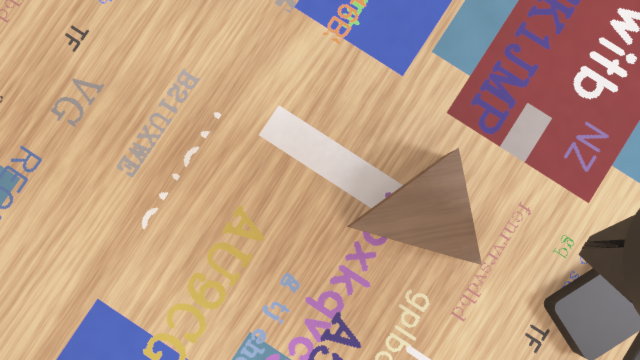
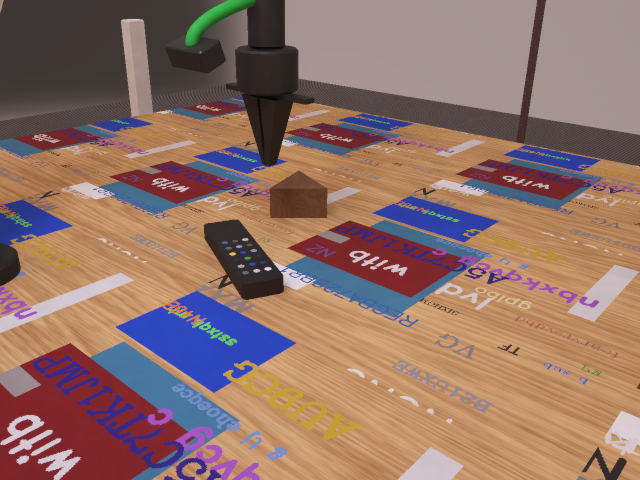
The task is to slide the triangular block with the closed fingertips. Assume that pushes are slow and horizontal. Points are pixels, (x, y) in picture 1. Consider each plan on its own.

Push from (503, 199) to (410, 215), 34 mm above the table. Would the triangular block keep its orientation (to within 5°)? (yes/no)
yes

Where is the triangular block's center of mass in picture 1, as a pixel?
(423, 213)

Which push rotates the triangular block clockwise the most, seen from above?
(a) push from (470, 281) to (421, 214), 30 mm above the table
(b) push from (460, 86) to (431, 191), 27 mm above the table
(b)

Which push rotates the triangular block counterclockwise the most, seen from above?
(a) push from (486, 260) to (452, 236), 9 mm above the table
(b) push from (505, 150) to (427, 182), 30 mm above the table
(b)
